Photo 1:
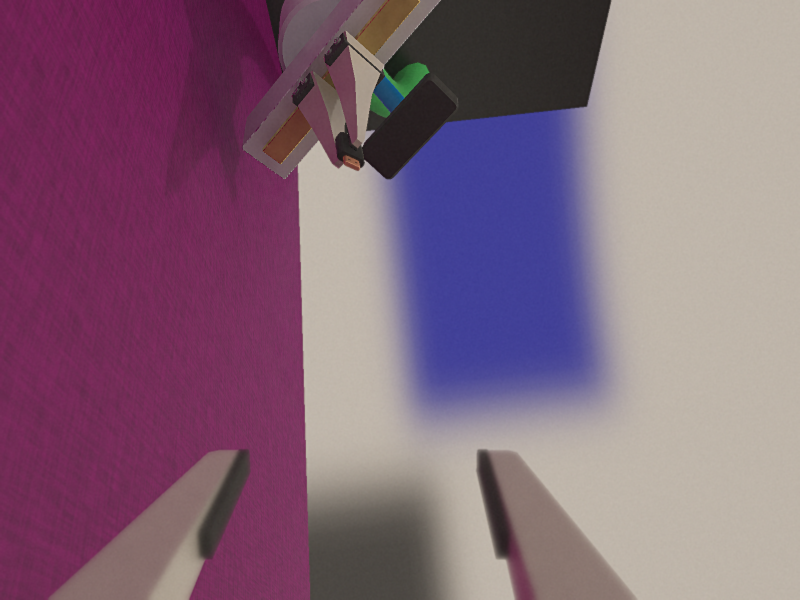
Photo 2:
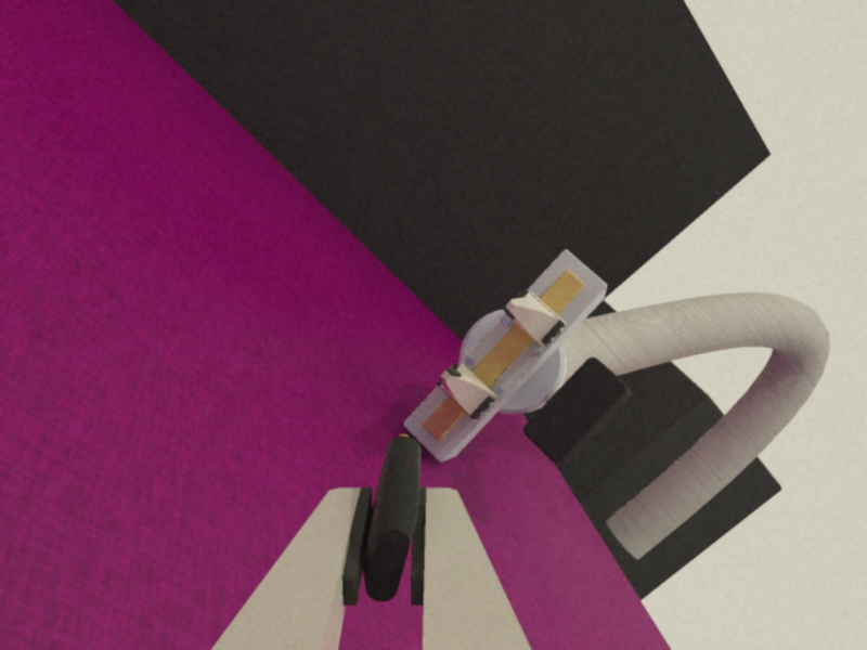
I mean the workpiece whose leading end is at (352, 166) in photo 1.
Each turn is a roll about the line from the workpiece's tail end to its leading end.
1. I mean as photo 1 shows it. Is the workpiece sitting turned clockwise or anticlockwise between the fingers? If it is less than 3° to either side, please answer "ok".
anticlockwise

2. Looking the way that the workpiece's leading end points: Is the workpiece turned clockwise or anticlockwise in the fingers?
clockwise

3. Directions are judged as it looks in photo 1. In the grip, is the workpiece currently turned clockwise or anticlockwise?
anticlockwise
